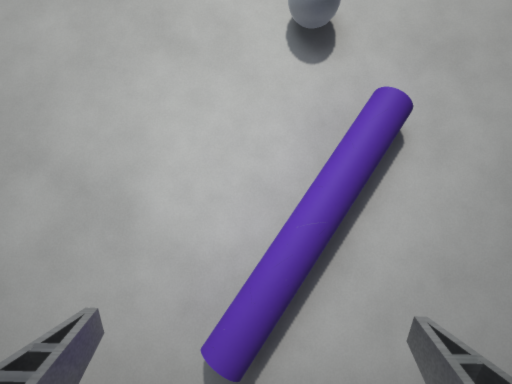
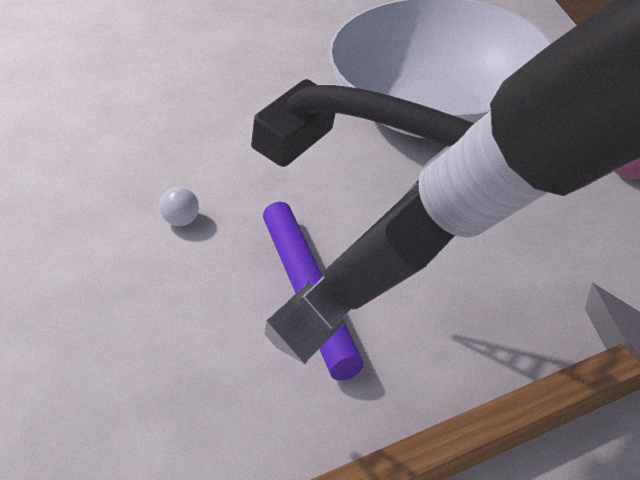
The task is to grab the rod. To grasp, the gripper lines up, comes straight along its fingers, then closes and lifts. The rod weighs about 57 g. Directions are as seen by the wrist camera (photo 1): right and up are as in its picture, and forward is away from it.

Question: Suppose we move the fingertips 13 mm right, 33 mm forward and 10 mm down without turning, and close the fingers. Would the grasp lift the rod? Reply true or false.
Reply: false

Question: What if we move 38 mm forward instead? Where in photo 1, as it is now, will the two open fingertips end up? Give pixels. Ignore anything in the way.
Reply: (145, 284) and (366, 289)
